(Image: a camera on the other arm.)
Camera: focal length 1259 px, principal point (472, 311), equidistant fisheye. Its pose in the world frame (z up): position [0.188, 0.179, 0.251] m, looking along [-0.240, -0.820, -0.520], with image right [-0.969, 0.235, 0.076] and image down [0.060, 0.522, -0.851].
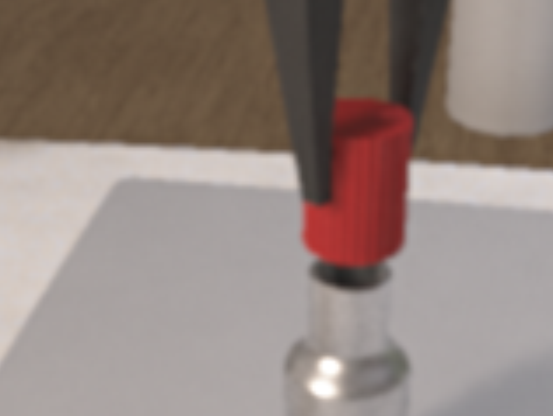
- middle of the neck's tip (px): (350, 270)
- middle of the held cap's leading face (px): (353, 240)
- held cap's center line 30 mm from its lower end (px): (357, 125)
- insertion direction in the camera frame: [-0.08, 0.85, 0.52]
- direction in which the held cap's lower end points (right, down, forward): [-0.08, 0.85, 0.52]
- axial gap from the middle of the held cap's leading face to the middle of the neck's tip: 8.0 mm
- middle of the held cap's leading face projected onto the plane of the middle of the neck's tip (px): (352, 268)
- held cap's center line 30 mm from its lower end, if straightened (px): (357, 125)
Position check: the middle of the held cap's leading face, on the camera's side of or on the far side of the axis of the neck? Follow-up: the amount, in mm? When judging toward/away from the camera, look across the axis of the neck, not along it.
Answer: far side, 0.7 mm
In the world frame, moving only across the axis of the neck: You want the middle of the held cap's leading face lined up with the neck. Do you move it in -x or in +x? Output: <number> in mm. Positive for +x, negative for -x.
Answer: 0.7
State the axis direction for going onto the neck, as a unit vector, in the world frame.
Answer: [0.00, 0.00, -1.00]
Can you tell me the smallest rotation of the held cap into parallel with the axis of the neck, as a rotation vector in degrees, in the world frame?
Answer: [0, 0, 0]
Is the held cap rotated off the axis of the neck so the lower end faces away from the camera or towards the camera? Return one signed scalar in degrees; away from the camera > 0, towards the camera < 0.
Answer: 0
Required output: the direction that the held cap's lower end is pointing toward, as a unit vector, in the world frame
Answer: [0.00, 0.00, -1.00]
